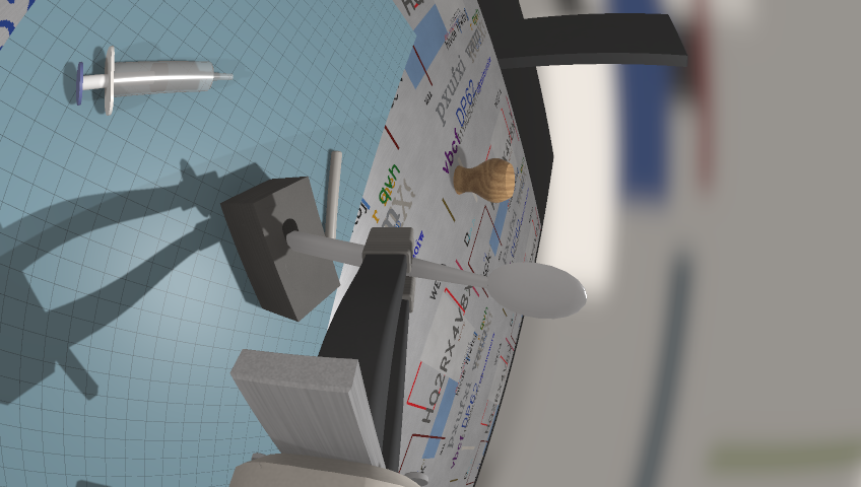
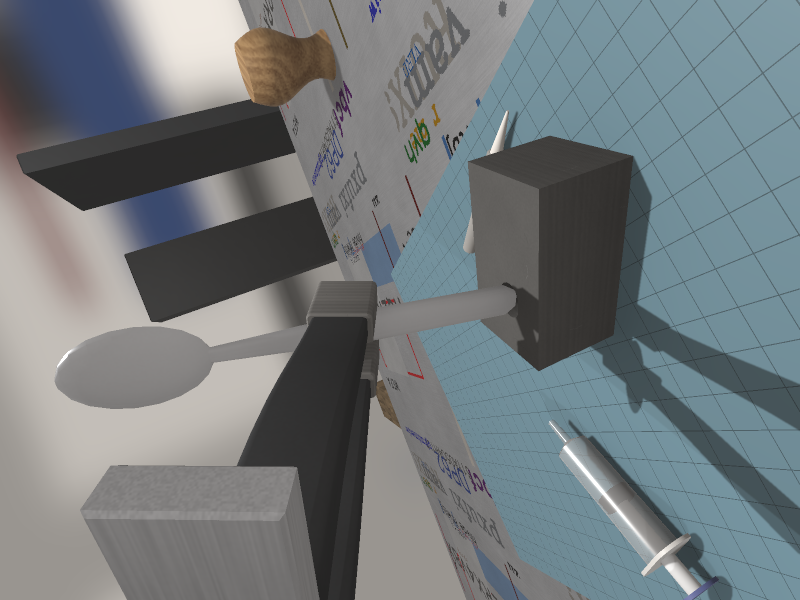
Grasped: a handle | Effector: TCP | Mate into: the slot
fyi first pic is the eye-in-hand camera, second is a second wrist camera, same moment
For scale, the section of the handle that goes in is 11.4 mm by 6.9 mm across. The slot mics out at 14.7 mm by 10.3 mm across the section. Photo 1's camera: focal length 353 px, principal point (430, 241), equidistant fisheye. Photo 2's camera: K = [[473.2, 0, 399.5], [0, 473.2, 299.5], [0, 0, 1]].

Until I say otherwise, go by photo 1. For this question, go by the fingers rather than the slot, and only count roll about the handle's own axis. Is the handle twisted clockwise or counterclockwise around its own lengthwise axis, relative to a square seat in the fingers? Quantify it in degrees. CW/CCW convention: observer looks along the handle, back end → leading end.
counterclockwise, 2 degrees

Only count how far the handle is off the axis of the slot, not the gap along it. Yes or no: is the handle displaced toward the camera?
Yes

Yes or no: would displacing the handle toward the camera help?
No

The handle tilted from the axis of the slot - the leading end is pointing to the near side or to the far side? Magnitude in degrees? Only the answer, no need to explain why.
near side, 10 degrees

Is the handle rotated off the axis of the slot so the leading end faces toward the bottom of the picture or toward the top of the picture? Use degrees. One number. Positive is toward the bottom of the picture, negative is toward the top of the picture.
-5

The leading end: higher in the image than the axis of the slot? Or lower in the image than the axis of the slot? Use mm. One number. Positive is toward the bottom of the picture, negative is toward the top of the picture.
+4.2
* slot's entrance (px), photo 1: (291, 231)
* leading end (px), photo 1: (289, 239)
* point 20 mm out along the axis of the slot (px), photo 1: (316, 234)
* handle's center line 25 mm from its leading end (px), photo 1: (326, 248)
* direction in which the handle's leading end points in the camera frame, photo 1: [-0.93, -0.17, 0.32]
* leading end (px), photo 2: (512, 298)
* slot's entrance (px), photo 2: (509, 300)
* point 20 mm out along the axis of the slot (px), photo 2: (464, 319)
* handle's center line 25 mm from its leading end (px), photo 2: (450, 309)
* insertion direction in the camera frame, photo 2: [0.89, -0.35, 0.28]
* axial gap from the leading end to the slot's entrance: 0.8 mm
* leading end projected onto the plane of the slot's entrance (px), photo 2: (514, 297)
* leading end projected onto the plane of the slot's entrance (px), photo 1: (288, 239)

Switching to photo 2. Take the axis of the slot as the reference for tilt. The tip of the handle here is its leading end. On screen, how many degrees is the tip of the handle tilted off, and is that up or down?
11°, down

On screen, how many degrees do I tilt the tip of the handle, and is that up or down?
11°, up
